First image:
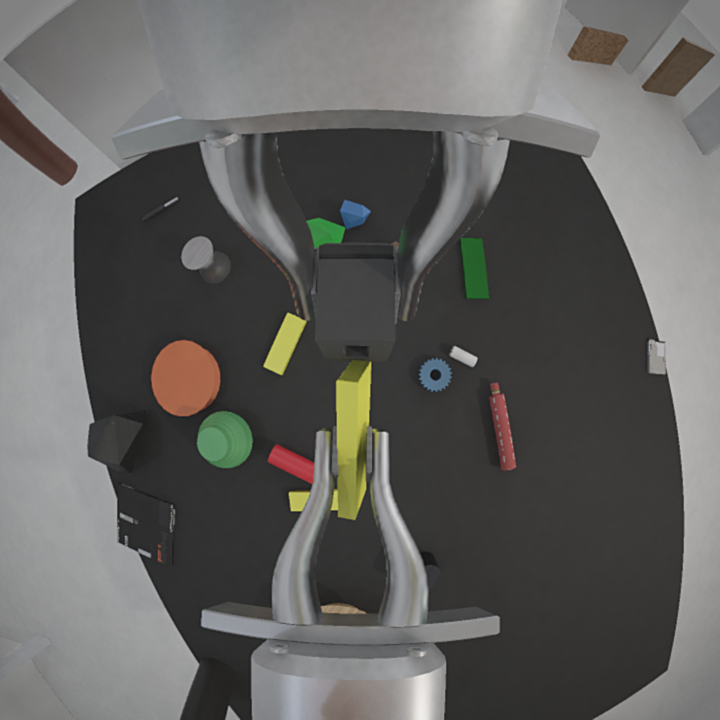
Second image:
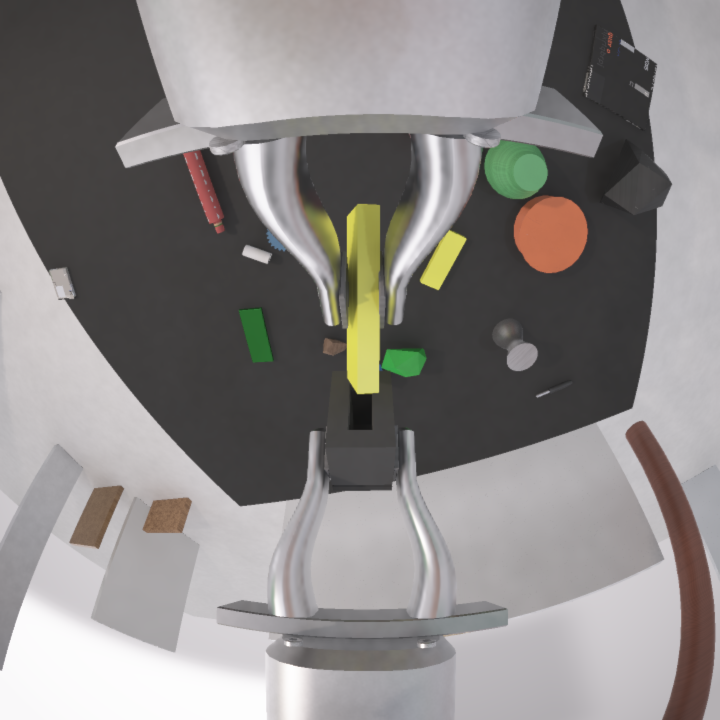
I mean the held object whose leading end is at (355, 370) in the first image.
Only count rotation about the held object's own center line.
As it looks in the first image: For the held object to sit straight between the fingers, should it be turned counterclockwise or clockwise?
Counterclockwise
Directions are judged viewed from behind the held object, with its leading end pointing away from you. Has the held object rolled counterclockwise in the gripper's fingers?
Yes
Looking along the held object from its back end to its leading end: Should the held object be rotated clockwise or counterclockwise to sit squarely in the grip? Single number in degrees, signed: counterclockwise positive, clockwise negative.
-13
